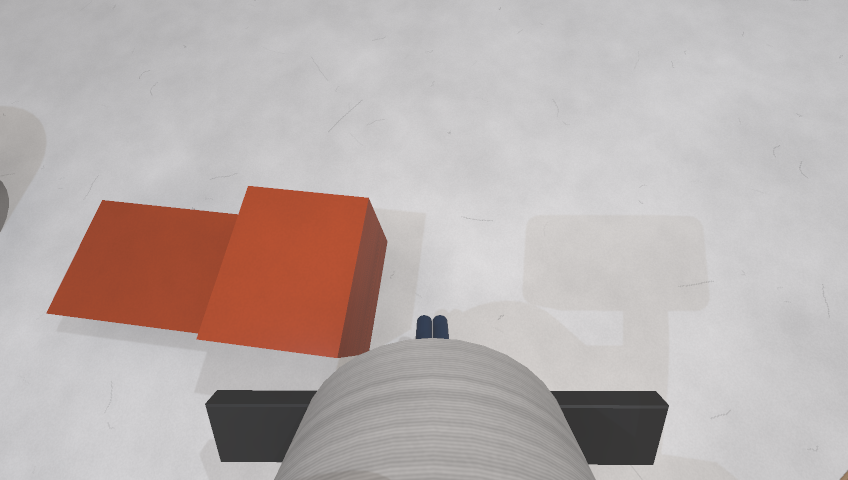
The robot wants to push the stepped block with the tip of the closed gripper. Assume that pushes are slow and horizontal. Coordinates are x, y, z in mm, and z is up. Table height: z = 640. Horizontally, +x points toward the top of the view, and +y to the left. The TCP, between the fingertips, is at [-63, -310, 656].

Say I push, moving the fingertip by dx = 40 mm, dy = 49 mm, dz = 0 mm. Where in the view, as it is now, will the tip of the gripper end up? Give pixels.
[329, 244]

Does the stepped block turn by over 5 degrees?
Yes.
